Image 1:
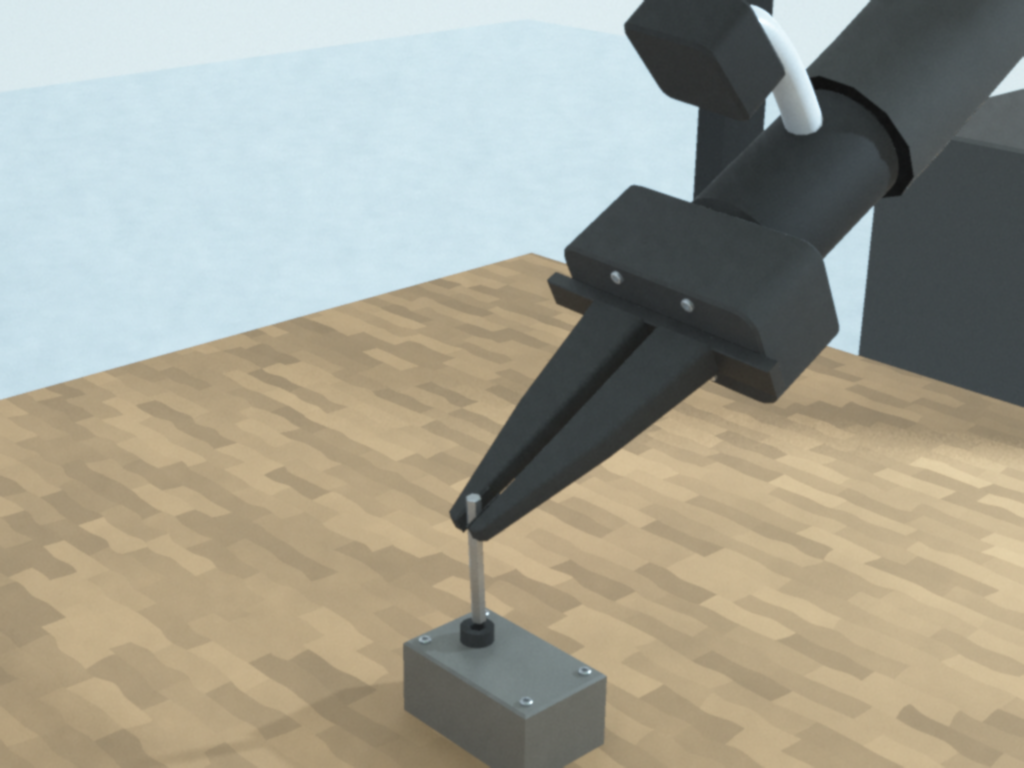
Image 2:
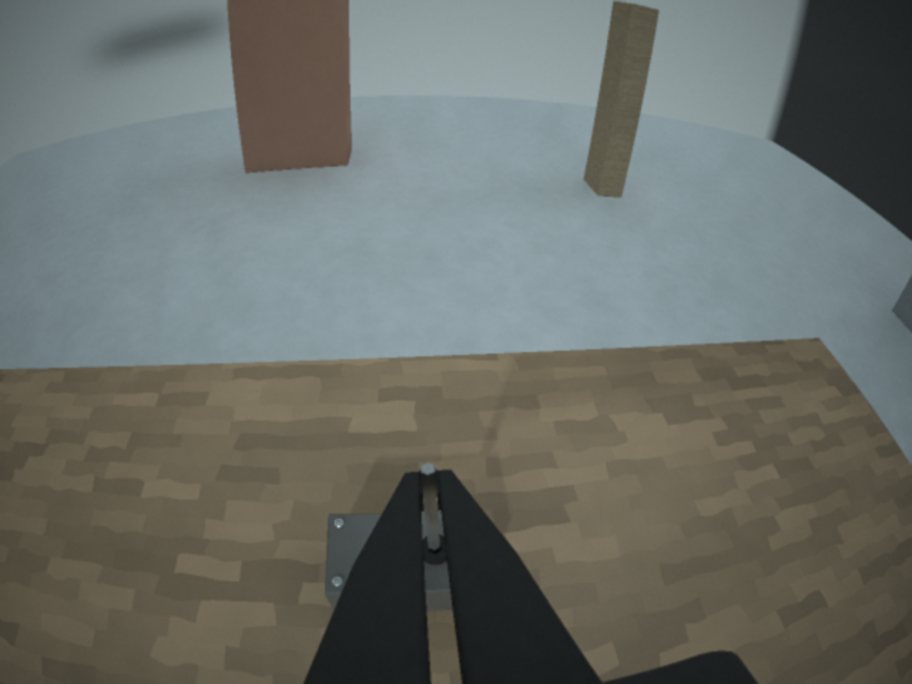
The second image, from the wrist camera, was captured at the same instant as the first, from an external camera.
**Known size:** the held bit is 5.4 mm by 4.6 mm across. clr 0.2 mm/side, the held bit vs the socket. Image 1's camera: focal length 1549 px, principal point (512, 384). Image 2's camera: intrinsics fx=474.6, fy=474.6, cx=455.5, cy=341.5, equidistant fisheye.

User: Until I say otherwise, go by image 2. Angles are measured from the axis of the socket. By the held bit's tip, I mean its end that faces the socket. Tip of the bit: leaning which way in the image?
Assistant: Right
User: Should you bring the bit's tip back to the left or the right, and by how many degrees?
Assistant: The left, 3°
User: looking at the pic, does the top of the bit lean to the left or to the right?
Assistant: left
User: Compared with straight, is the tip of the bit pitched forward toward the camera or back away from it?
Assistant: The tip is pitched forward toward the camera.
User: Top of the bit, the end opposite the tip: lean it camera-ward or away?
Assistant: Camera-ward
